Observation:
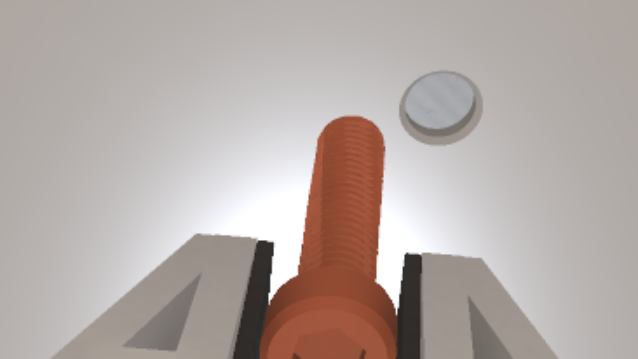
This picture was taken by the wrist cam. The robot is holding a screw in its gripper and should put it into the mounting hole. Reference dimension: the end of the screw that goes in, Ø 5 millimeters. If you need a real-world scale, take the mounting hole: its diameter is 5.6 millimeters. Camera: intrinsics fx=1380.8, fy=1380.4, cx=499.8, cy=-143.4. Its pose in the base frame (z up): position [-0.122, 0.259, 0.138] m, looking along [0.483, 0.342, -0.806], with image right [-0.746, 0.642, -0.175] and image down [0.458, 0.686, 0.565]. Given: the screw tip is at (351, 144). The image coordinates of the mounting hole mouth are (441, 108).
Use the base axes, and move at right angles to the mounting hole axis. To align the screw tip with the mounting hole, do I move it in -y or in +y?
+y
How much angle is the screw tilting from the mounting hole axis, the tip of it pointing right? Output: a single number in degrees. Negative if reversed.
5.9
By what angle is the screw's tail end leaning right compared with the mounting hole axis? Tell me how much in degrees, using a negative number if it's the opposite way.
-5.9
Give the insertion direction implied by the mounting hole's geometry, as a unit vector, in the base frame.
[0.42, 0.00, -0.91]
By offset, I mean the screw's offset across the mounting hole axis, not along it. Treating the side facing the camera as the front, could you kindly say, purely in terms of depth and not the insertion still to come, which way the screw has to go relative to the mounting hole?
Toward the back
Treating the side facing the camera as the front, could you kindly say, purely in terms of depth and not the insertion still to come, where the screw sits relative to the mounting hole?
In front of it
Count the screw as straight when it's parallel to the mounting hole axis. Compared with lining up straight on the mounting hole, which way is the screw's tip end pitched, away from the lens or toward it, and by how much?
Away from the lens, 1.9°
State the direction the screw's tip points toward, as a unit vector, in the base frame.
[0.35, 0.09, -0.93]
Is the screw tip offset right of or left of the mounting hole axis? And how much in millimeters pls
left, 7.1 mm
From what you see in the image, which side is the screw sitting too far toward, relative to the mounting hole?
The left
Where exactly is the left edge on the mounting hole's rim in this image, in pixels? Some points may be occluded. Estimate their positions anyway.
(405, 115)
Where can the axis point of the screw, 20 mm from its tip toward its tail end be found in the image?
(332, 314)
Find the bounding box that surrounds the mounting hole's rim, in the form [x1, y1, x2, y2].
[405, 76, 476, 139]
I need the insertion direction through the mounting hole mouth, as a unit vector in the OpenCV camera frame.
[-0.15, -0.32, 0.93]
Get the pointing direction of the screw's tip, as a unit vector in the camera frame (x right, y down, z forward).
[-0.05, -0.31, 0.95]
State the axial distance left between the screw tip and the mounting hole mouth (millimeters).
6.2 mm
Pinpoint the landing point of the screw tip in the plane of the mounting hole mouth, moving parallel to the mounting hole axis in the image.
(347, 102)
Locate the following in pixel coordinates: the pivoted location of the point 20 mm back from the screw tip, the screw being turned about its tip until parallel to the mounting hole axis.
(369, 318)
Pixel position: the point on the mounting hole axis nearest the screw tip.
(450, 150)
